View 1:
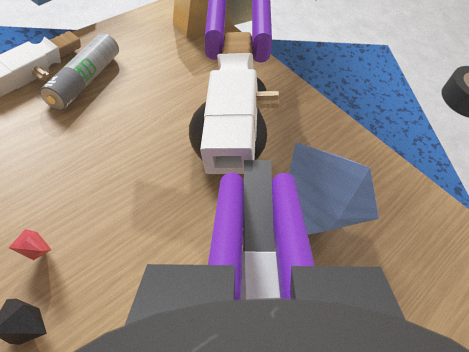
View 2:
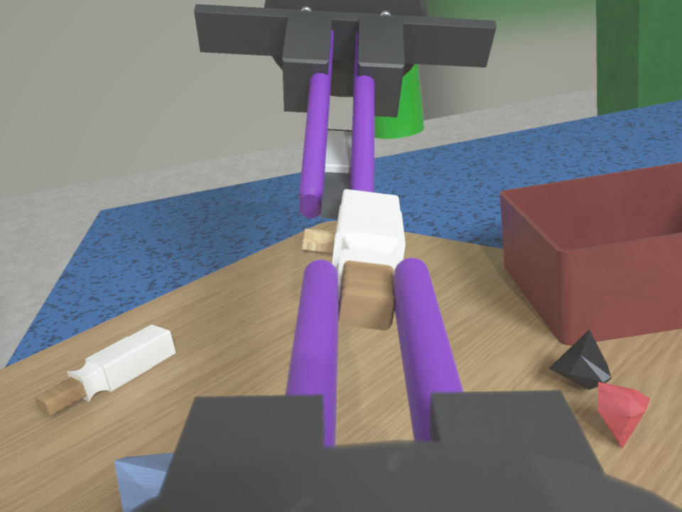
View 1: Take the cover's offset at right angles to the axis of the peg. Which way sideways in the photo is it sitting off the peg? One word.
left
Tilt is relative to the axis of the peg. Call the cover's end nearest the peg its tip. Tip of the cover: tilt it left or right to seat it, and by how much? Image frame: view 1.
Right by 2.1°
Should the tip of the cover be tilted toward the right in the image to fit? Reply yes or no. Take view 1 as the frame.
yes
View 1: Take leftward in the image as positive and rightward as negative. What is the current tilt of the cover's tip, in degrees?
2.1°
